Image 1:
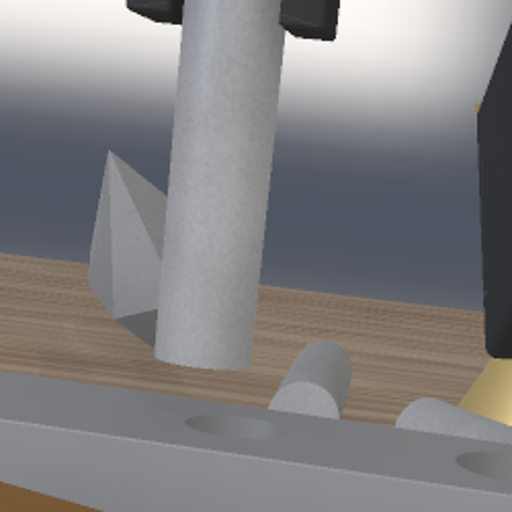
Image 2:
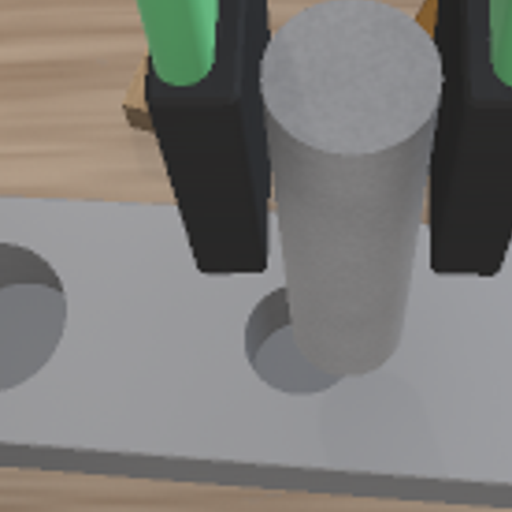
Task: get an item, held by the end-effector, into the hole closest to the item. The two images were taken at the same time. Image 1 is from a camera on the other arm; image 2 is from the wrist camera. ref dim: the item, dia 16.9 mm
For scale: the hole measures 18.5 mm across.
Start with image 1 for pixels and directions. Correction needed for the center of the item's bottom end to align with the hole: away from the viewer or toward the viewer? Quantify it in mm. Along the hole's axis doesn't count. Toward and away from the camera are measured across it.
toward, 1.7 mm
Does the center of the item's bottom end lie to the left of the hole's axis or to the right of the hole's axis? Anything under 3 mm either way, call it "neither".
left
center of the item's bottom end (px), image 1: (202, 360)
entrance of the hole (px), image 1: (236, 426)
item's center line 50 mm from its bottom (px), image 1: (231, 57)
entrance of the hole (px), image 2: (301, 338)
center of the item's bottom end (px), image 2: (347, 322)
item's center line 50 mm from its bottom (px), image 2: (349, 182)
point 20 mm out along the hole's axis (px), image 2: (297, 296)
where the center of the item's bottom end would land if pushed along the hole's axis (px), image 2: (347, 343)
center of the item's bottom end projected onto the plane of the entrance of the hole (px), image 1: (196, 420)
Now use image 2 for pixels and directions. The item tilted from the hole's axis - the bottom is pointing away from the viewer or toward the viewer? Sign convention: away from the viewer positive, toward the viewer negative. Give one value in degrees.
0
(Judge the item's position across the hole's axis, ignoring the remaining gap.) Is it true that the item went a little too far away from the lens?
No
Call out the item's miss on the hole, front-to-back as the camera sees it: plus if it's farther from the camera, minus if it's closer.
-1.2 mm
